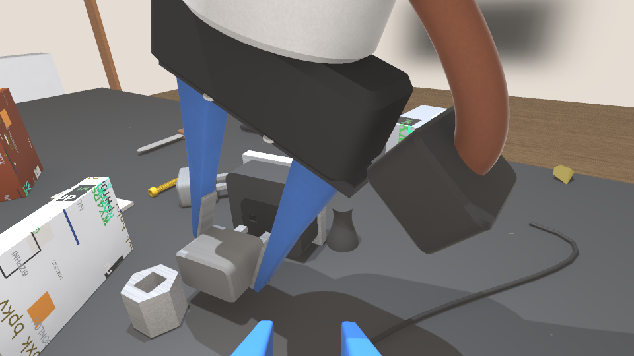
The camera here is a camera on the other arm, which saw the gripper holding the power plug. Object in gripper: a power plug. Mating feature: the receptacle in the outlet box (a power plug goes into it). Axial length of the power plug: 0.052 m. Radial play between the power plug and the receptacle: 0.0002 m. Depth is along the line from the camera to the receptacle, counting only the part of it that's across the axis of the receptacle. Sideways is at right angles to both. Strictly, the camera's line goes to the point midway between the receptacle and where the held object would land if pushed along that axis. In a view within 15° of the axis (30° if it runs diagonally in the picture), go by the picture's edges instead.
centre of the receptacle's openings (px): x=264, y=221
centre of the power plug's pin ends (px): x=257, y=231
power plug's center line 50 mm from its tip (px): x=205, y=276
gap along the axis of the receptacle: 12 mm
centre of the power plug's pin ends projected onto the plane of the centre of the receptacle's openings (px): x=266, y=222
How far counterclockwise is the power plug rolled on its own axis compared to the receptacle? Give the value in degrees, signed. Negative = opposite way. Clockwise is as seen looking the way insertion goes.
2
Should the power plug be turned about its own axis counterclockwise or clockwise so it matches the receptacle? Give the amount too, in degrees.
clockwise, 2°
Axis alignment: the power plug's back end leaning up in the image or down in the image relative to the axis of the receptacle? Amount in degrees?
0°
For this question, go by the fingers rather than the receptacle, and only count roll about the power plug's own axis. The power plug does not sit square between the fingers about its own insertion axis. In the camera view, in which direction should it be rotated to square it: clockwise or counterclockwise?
Clockwise
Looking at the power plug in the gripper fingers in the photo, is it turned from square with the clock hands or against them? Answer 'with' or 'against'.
against
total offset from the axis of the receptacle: 2 mm
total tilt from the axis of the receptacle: 0°
